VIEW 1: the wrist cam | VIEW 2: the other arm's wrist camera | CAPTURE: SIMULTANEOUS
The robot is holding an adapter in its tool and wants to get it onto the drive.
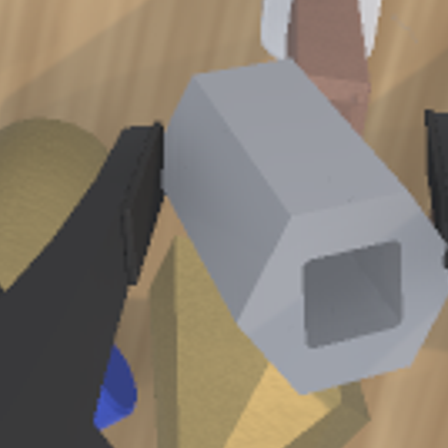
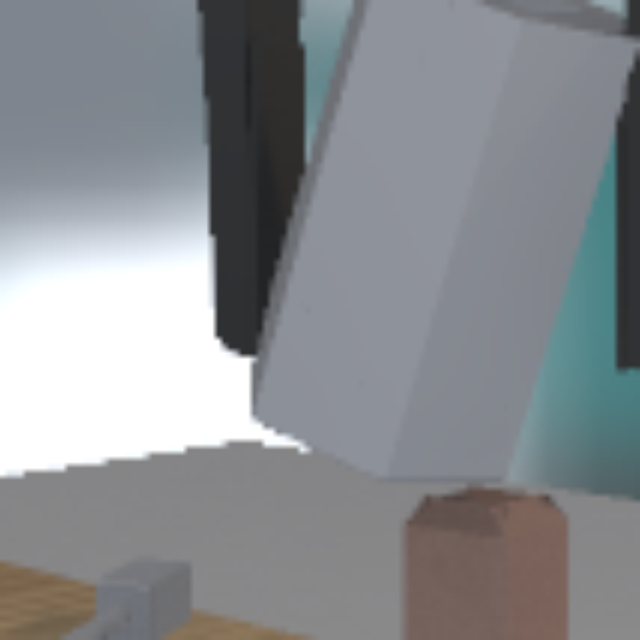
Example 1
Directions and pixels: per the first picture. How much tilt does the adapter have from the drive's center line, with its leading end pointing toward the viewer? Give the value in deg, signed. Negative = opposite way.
3
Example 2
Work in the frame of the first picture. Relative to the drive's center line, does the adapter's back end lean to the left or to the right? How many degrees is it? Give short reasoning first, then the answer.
Leading end at (247, 143)
30 mm back along its center line: (335, 269)
If it were straight, that would be at (235, 262)
The difference has a component of 100.3 px to the right
At about 10.42 px/mm, that's 100.3 / 10.42 = 9.6 mm
Its back end leans asin(9.6 / 30) = 19° that way, so its leading end points to the left
Final answer: 19° right
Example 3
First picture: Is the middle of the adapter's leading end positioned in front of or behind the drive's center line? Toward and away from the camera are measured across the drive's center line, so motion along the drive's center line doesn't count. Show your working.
The first picture: leading end at (247, 143), drive at (327, 120)
The second picture: leading end at (374, 425), drive at (487, 495)
Let g be the gap along the axis, d the offset away from the first picture's camera, and s the offset to the right in the first picture
s ≈ -9.3 mm
In the first picture it looks 2.1 mm out along the axis: 0.37 g + 0.93 d + 0.07 s = 2.1
In the second picture it looks 5.2 mm out along the axis: 0.98 g - 0.16 d - 0.08 s = 5.2
Solving: g = 4.7 mm, d = 1.1 mm
Final answer: behind
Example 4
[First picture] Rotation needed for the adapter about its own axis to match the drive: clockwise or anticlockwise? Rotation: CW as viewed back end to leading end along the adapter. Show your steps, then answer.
Across its leading end, its midline runs from (154, 161) to (334, 126)
Matched to the drive, that would run from (155, 143) to (333, 143)
So it's rolled about 12° anticlockwise
Final answer: clockwise
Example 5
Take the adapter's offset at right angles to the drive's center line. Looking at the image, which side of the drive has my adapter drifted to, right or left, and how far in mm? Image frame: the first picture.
Left, 9.3 mm
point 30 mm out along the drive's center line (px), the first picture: (332, 230)
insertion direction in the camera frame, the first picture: [-0.12, -0.31, 0.94]
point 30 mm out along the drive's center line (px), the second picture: (495, 97)
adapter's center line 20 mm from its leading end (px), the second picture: (445, 181)
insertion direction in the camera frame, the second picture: [-0.03, 1.00, 0.05]
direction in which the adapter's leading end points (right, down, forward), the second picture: [-0.32, 0.93, 0.19]
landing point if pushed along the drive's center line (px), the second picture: (374, 486)
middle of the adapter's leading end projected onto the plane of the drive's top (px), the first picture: (248, 128)
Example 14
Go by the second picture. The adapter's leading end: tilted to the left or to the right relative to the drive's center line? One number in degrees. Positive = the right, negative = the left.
-15
